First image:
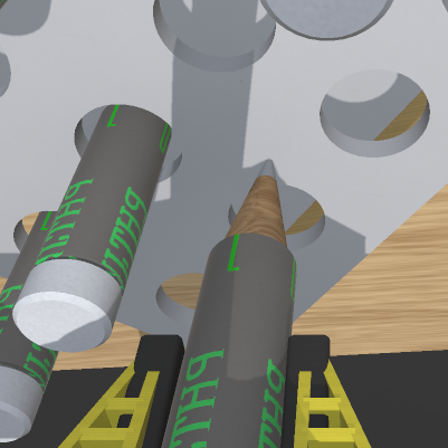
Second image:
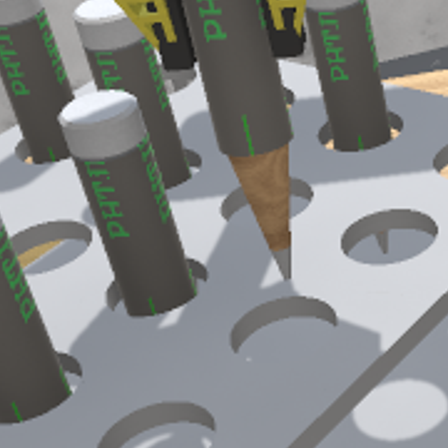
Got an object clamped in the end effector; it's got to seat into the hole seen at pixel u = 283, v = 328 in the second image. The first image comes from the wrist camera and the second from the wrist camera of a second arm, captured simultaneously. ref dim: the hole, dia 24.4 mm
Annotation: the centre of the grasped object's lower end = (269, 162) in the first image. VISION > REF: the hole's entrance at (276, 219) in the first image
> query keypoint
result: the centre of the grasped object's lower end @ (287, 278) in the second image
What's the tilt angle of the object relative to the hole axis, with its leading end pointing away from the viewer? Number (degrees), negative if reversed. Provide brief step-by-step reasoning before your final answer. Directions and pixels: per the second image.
If it were straight, the object would be seen about 56° from end-on
It's seen about 63° from end-on
Its back end leans 63 - 56 = 7° away from the viewer, so its leading end points toward the viewer
Final answer: -7
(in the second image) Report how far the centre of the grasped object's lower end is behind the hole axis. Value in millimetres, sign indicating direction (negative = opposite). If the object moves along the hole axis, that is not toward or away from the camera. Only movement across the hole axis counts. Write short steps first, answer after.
The second image: leading end at (287, 278), hole at (283, 328)
The first image: leading end at (269, 162), hole at (276, 219)
Let g be the gap along the axis, d the offset away from the second image's camera, and s the offset to the right in the second image
s ≈ 3.8 mm
In the second image it looks 11.4 mm out along the axis: 0.81 g + 0.59 d = 11.4
In the first image it looks -13.1 mm out along the axis: 0.72 g - 0.65 d - 0.25 s = -13.1
Solving: g = 0.3 mm, d = 19.0 mm
Final answer: +19.0
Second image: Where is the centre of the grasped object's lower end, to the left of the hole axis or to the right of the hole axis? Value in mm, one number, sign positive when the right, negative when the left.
+3.8
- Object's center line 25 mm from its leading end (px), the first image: (258, 230)
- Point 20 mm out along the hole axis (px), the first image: (270, 282)
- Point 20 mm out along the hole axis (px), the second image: (264, 257)
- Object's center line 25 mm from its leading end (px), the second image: (266, 184)
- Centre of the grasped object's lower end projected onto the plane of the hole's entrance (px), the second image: (287, 279)
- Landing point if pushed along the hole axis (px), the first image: (269, 161)
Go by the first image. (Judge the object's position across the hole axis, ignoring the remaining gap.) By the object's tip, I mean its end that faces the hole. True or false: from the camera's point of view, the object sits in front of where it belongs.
True
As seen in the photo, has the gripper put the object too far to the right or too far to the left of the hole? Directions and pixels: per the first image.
It has put it too far to the left.
